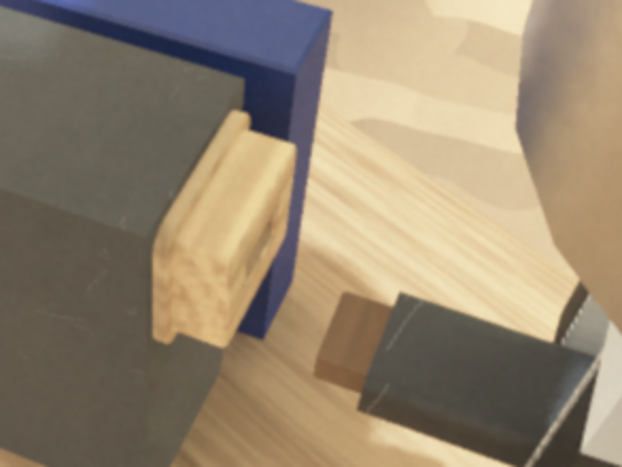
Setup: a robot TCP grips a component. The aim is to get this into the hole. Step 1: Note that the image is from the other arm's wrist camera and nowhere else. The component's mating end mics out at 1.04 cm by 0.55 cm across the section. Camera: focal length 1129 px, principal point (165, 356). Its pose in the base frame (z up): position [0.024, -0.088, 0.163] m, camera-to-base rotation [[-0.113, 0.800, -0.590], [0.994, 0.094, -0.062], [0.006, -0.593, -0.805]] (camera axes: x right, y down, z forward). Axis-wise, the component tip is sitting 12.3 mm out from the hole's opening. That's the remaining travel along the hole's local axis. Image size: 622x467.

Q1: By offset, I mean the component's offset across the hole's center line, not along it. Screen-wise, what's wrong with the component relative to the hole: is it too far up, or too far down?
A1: It's too far down on the screen.
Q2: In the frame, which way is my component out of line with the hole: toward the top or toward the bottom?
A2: bottom
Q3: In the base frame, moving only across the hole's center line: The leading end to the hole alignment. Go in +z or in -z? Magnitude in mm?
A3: 2.9 mm +z
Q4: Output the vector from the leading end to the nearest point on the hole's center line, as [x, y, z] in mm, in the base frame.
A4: [-7.2, 2.3, 2.9]
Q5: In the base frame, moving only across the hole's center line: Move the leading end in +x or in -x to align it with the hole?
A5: -x
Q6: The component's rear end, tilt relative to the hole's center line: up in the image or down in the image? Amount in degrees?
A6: 0°
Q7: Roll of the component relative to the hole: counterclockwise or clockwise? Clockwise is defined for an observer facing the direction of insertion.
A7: counterclockwise
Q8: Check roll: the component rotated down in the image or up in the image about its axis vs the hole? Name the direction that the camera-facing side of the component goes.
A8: down
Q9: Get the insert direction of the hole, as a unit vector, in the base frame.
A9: [-0.31, -0.95, 0.00]
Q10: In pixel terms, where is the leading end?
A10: (327, 333)
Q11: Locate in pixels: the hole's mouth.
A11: (261, 247)
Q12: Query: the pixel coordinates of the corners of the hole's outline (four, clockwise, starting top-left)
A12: (278, 202), (274, 235), (243, 293), (246, 261)
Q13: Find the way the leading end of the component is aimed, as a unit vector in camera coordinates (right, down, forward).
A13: [-0.92, -0.34, 0.21]
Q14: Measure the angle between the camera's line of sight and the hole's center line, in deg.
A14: 79
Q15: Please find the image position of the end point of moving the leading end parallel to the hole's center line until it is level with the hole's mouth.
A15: (238, 302)
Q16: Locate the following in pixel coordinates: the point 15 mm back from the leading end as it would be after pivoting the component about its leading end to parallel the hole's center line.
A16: (442, 373)
